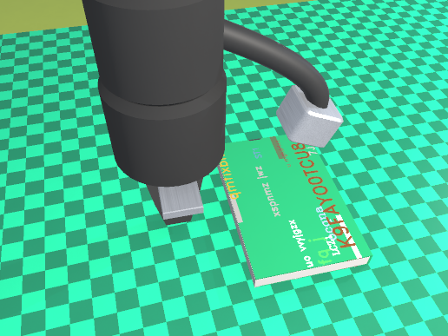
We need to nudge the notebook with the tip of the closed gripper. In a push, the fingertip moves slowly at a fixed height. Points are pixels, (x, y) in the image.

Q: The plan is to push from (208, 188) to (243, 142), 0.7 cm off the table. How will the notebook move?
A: It slides, and turns clockwise by about 20° (seen from above).
